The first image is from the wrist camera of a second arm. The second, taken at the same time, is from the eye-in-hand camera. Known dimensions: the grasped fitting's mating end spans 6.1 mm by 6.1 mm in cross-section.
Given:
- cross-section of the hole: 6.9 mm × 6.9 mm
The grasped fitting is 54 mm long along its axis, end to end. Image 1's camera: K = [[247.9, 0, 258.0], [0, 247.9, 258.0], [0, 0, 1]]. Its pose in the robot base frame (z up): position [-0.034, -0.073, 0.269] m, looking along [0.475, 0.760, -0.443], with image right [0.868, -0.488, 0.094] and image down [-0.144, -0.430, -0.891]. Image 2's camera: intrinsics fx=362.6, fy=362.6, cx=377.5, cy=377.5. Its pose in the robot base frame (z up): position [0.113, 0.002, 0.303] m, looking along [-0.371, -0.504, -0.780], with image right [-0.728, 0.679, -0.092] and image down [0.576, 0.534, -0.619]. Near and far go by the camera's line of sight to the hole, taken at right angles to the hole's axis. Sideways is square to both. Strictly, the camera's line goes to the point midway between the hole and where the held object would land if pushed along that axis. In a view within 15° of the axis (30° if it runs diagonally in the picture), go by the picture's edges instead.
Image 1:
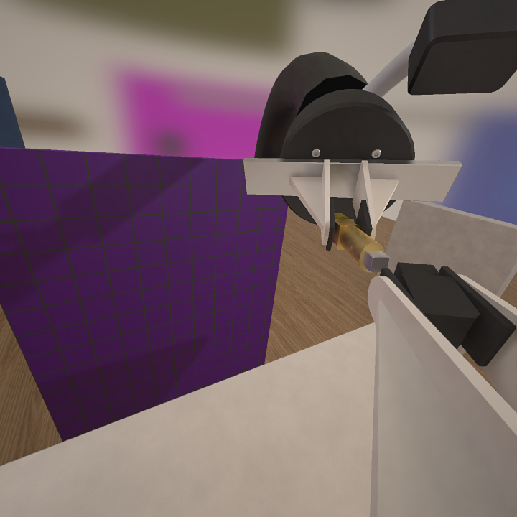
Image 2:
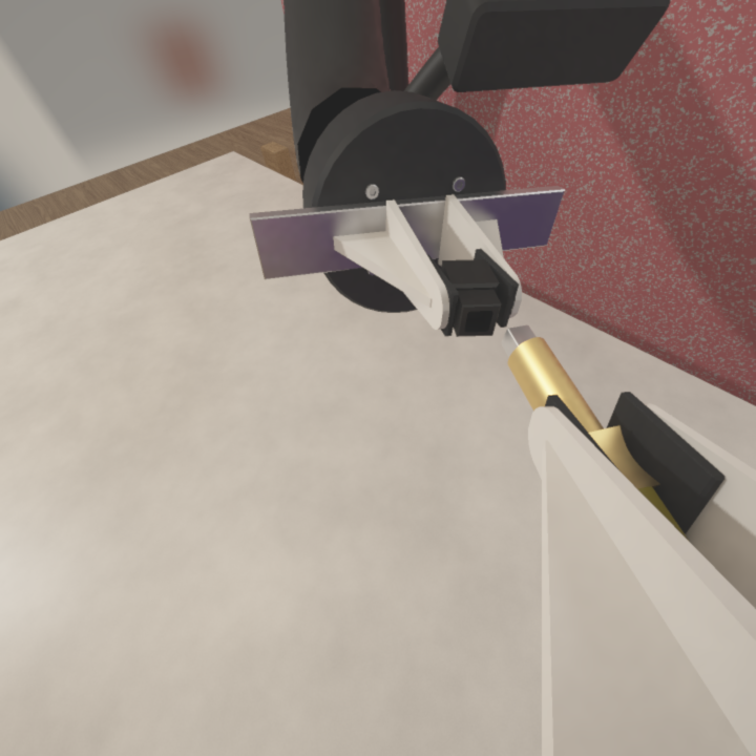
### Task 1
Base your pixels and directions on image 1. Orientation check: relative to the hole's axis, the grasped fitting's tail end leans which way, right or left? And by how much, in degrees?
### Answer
Left, 15°
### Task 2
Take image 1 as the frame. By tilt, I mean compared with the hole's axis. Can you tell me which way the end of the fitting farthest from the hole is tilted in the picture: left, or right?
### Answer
Left
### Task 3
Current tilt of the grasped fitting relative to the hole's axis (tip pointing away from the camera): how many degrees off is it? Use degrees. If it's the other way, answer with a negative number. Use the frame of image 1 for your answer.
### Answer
-3
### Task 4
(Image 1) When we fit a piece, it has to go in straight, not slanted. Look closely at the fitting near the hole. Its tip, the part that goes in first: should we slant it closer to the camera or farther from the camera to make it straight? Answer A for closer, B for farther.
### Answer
B
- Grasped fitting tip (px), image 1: (379, 264)
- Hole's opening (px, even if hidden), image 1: (409, 275)
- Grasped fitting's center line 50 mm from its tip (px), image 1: (338, 227)
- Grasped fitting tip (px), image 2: (514, 334)
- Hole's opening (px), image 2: (478, 321)
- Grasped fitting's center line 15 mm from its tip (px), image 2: (541, 379)
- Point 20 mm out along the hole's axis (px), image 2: (499, 371)
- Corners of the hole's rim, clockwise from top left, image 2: (468, 311), (493, 310), (488, 331), (463, 332)
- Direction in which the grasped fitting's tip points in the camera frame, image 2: [-0.23, -0.79, 0.56]
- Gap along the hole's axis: 5.6 mm
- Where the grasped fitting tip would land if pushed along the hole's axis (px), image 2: (507, 321)
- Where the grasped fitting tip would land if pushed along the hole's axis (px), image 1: (383, 274)
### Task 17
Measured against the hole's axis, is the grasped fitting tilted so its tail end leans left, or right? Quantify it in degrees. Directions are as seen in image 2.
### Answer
Right, 4°
